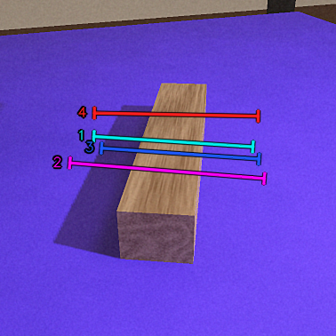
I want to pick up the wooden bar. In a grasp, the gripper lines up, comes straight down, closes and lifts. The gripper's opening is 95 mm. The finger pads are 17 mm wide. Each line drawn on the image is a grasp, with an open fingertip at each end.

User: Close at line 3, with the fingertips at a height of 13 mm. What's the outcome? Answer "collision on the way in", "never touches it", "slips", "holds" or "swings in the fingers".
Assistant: holds
